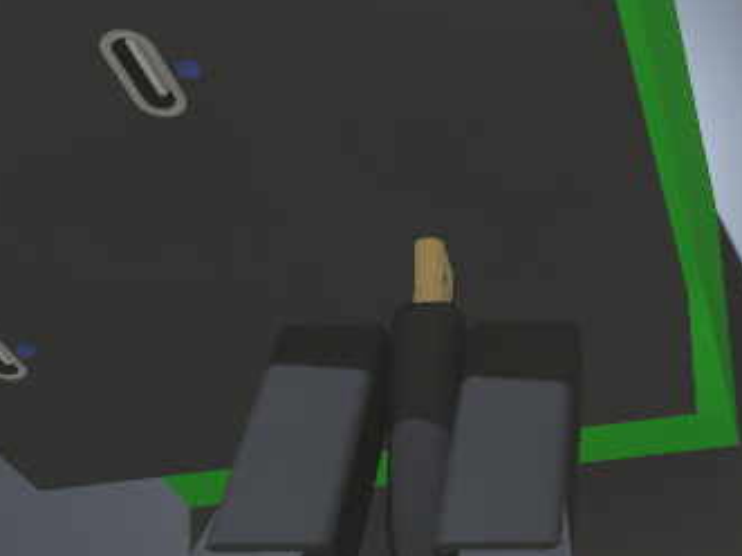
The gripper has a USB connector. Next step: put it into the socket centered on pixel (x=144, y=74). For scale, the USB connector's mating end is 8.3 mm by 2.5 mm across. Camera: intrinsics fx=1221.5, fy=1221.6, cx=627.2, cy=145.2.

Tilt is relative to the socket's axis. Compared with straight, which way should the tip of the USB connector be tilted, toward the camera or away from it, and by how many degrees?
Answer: Away from the camera, 8.4°
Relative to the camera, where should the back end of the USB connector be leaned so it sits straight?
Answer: Toward the camera
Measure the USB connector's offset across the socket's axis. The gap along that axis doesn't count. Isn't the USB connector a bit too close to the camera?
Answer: No
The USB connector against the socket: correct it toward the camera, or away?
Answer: toward the camera
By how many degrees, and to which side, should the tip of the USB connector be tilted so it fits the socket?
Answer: 6.4° to the right
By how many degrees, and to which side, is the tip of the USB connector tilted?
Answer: 6.4° to the left
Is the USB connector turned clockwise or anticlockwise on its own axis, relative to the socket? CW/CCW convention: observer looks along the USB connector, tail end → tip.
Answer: clockwise
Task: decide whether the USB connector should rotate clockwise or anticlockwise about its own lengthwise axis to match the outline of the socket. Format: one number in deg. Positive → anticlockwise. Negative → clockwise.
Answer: 8.6
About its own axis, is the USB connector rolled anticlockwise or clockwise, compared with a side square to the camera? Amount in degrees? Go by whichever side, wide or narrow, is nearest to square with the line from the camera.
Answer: 8.9° anticlockwise
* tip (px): (434, 258)
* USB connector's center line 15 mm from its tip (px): (433, 416)
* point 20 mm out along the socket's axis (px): (78, 254)
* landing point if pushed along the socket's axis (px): (442, 177)
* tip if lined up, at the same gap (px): (114, 156)
